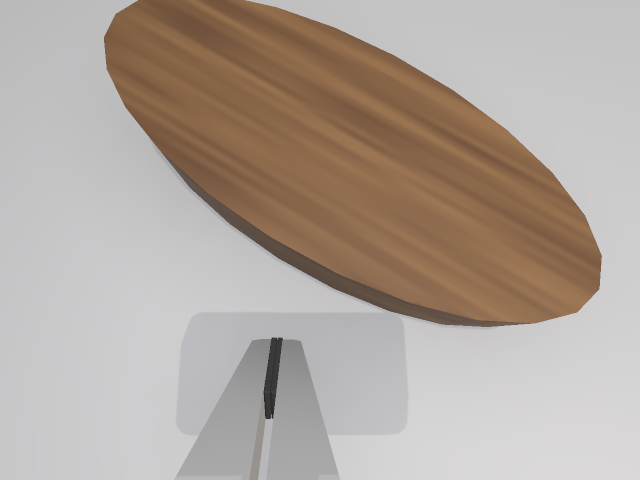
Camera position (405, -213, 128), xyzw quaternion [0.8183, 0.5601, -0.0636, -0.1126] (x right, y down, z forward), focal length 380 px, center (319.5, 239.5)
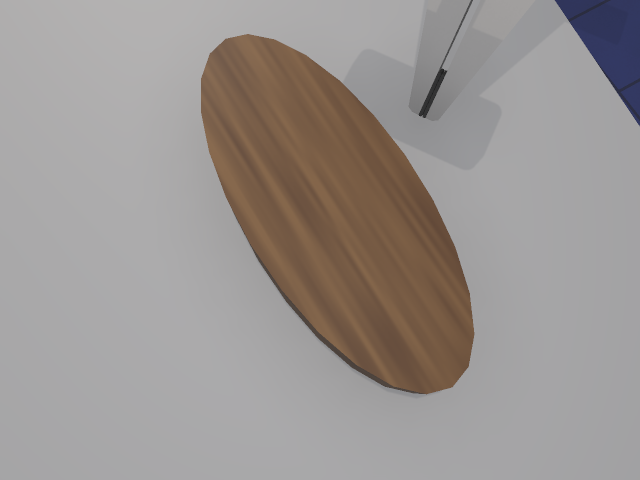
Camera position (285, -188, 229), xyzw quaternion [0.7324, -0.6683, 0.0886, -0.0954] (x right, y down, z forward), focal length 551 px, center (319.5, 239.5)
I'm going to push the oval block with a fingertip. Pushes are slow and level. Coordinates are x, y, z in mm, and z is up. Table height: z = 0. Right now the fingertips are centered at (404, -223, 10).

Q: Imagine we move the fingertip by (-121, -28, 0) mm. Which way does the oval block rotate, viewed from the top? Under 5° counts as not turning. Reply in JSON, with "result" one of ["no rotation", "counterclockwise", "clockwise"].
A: {"result": "no rotation"}

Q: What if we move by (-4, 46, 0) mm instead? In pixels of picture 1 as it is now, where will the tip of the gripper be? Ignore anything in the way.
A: (410, 283)

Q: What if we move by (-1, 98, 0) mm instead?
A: (556, 233)

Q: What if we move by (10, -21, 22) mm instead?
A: (196, 427)

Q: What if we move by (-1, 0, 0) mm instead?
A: (276, 345)

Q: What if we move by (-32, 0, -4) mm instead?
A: (245, 253)
